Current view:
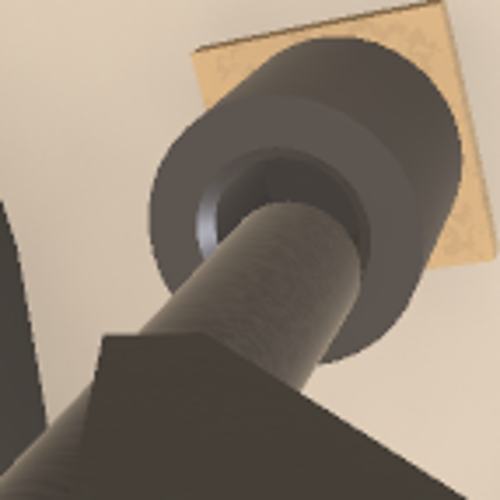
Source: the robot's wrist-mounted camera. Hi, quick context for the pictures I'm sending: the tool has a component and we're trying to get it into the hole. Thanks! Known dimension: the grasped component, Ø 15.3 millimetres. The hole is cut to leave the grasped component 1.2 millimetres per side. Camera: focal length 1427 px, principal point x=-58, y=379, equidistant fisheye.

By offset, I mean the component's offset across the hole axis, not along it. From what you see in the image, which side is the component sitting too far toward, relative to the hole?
The right

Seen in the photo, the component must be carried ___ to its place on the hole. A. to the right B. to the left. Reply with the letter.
B

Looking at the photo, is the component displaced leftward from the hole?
No
